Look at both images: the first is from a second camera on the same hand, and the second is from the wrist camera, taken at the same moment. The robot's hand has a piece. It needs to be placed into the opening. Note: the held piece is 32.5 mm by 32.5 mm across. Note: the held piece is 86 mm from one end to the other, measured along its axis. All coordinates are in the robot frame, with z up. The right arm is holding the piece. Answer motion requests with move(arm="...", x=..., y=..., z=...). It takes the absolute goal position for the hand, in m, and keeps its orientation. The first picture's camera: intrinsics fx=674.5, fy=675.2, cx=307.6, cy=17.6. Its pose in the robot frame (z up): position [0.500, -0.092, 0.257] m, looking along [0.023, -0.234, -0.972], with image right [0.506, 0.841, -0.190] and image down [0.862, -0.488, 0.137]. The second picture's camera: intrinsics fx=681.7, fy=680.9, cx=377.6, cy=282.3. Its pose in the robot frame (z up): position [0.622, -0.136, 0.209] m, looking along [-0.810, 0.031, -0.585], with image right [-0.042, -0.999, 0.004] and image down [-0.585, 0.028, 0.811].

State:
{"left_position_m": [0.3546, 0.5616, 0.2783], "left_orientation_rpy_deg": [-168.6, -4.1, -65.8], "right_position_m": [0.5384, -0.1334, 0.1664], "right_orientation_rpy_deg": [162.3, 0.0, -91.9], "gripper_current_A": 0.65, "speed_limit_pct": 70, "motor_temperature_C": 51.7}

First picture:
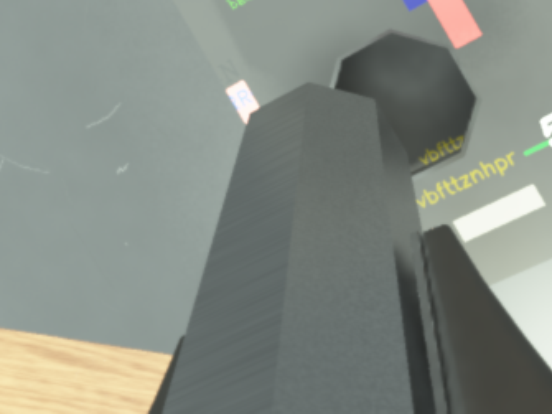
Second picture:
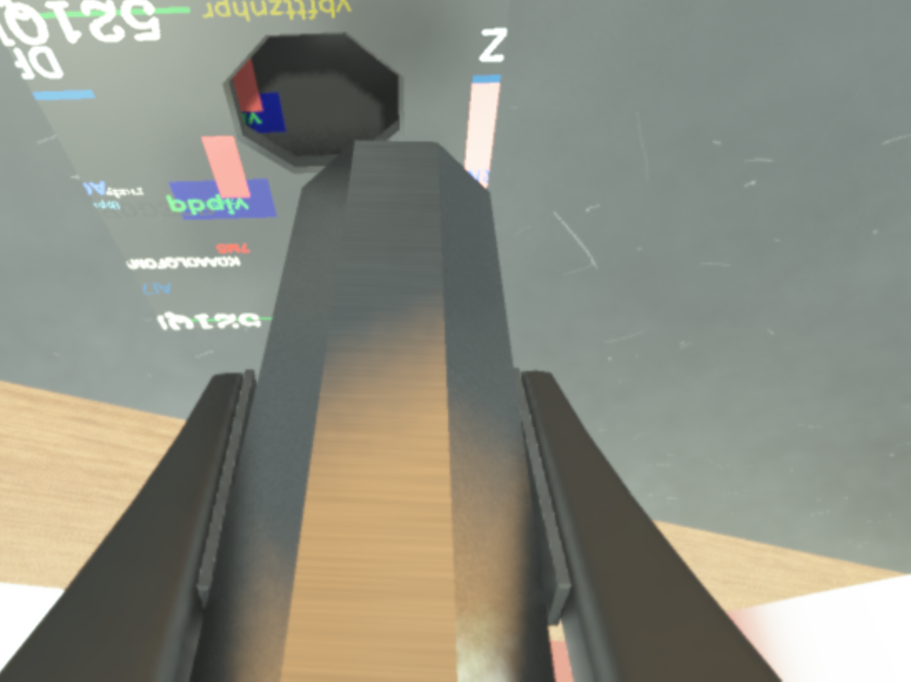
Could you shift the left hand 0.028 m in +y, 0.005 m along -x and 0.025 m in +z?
move(arm="left", x=0.3496, y=0.5896, z=0.3033)
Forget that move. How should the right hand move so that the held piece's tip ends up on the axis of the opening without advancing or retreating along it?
move(arm="right", x=0.5419, y=-0.1184, z=0.1664)
